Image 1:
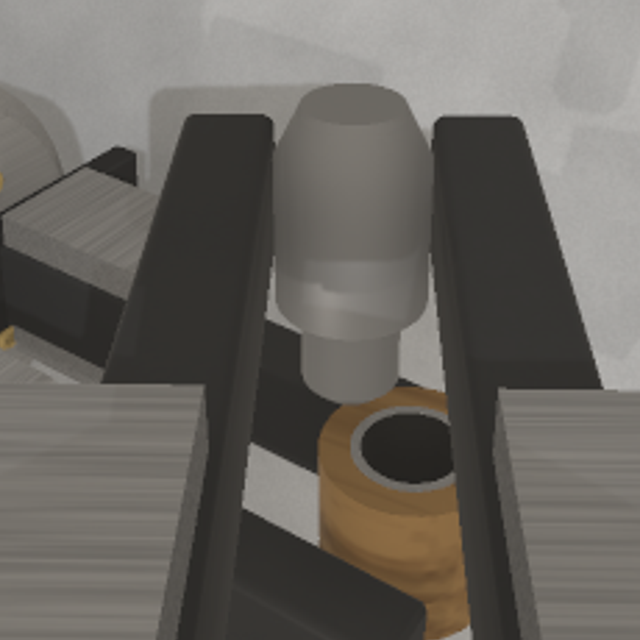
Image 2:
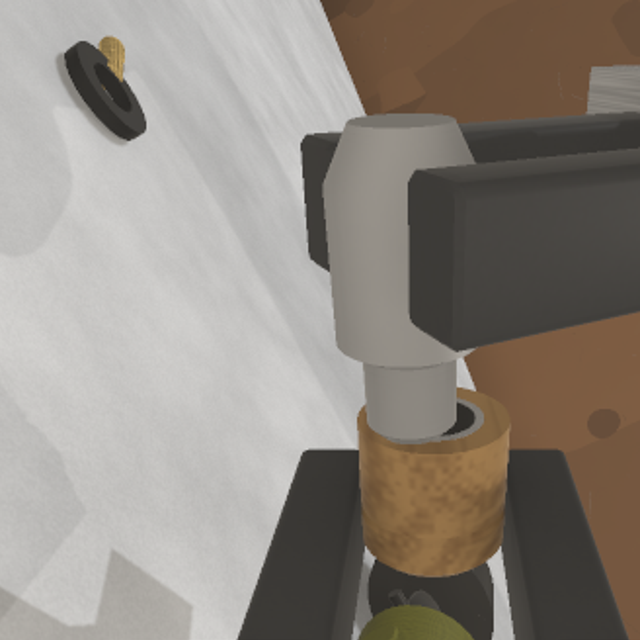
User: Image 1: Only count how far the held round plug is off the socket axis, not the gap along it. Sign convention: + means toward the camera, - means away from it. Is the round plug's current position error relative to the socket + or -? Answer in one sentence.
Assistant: The error is -.
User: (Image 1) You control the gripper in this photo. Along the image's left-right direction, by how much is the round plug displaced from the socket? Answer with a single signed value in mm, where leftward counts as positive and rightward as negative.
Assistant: +8.3 mm
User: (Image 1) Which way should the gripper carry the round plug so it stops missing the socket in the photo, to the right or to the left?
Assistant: It should carry it to the right.
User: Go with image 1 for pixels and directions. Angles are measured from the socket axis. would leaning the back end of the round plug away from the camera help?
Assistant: no
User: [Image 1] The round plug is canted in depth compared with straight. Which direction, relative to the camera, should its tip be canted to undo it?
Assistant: Away from the camera
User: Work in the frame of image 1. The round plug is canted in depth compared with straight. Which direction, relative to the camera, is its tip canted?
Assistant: Toward the camera
